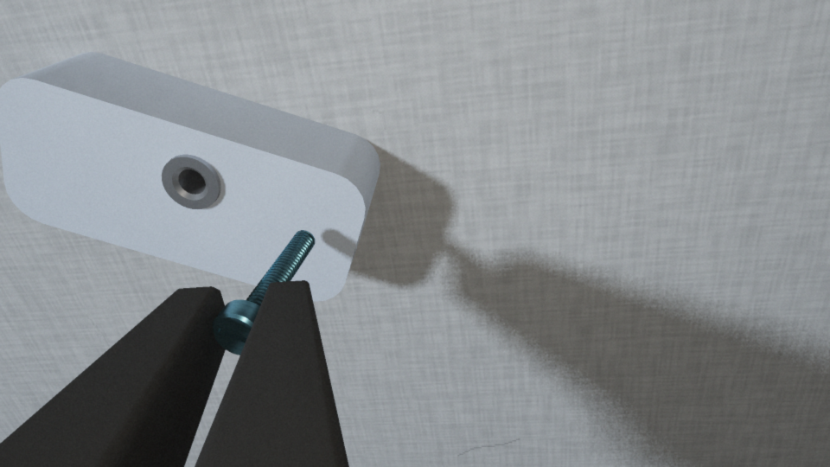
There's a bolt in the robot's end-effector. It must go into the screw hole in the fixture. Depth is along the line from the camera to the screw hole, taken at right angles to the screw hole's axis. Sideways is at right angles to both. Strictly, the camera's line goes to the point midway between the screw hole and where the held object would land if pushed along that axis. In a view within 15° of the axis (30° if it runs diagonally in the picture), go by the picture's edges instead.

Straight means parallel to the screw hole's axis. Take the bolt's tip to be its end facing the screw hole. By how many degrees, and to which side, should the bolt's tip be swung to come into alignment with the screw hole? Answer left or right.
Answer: 5 degrees, left

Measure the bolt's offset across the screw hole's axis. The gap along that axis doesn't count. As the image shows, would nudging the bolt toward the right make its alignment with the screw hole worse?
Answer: Yes

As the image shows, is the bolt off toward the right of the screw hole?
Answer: Yes

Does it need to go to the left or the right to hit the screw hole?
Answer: left

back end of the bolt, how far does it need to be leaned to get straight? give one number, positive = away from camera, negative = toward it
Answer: -4°
